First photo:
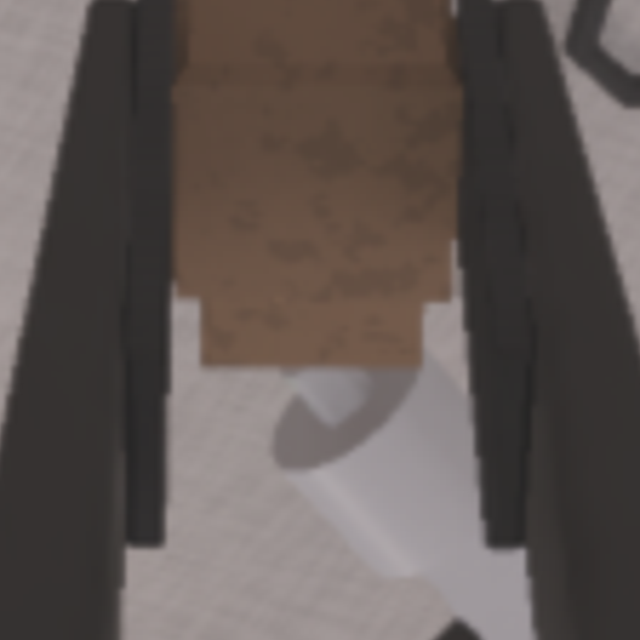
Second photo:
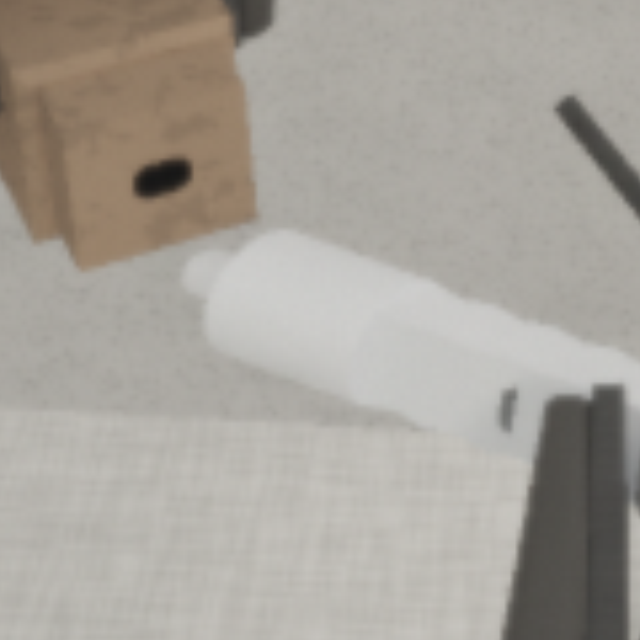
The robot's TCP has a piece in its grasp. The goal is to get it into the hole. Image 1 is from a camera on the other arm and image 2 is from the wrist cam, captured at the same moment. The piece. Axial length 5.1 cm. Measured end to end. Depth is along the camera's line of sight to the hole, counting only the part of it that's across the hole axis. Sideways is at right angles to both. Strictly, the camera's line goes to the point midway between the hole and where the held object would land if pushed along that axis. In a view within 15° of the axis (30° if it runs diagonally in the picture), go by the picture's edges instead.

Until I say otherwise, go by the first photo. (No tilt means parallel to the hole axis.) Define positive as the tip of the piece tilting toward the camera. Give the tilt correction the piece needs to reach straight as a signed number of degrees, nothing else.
-2
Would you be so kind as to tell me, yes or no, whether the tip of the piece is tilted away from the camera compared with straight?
No
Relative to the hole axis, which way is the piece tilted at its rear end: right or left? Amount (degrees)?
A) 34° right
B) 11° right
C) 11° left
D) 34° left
A
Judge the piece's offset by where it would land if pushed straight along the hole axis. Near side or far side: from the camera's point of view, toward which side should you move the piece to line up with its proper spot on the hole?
Near side
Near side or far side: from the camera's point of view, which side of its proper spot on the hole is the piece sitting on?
Far side
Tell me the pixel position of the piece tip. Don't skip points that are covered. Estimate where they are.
[305, 353]
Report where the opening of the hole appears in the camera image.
[309, 295]
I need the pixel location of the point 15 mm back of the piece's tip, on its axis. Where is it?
[428, 491]
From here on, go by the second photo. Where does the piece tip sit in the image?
[200, 269]
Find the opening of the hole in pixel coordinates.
[162, 178]
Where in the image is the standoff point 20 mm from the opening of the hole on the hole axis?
[258, 336]
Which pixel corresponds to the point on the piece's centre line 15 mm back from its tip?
[380, 336]
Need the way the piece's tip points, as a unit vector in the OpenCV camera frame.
[-0.88, -0.22, 0.43]
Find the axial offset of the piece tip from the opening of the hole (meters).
0.0077
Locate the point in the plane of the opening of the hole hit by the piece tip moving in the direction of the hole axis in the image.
[165, 210]
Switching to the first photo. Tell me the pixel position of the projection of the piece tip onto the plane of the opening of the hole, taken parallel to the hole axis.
[306, 262]
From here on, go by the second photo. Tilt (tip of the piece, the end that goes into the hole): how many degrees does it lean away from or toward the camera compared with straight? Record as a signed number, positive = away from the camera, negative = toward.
-13°
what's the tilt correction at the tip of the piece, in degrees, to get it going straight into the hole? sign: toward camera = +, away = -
-13°
